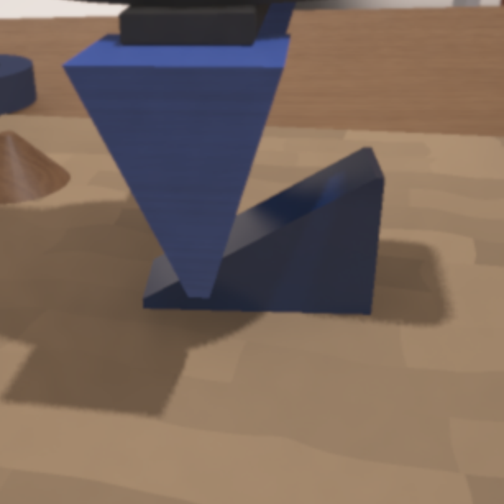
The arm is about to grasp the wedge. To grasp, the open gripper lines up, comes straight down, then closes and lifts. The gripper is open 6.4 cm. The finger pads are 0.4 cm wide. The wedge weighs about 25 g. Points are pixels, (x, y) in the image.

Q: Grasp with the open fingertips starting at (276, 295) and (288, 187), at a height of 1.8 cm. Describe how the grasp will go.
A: It's held firmly, and lifts cleanly.
